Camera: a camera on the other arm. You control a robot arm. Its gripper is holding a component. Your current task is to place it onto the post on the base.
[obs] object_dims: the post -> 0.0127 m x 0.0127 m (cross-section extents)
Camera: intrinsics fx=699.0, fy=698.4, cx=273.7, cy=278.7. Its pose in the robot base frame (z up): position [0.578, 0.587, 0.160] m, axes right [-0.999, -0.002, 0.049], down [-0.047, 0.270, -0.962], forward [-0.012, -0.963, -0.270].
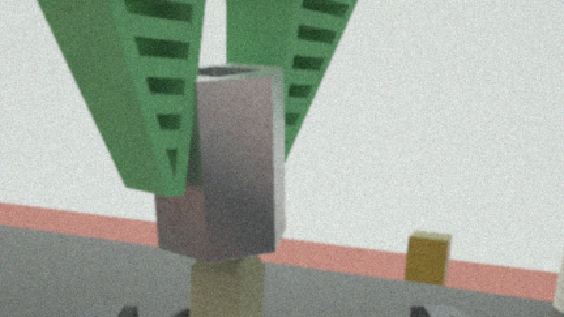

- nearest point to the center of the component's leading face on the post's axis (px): [229, 237]
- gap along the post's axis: 4 mm
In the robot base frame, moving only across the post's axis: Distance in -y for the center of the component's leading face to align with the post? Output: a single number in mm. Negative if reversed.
2
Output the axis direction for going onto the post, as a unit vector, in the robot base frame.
[0.00, 0.00, -1.00]
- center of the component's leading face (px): [224, 239]
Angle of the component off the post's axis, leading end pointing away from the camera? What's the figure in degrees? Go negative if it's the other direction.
8
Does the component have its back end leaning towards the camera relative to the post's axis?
yes
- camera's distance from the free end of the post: 15.6 cm
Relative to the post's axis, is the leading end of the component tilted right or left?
right
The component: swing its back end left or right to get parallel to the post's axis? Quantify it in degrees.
right, 4 degrees
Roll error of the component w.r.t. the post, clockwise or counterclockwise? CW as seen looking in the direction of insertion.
clockwise
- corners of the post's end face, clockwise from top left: [196, 258], [220, 249], [260, 255], [238, 265]
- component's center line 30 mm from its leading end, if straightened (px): [228, 96]
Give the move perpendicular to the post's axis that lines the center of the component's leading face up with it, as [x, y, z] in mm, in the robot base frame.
[-1.0, -2.2, 0.0]
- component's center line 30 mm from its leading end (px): [216, 98]
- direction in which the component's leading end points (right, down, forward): [0.02, 0.92, 0.40]
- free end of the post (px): [228, 256]
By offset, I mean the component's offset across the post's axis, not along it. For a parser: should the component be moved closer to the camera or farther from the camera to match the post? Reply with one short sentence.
It should be moved farther from the camera.
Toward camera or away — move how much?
2 mm away from the camera.
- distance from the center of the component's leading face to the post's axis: 2 mm
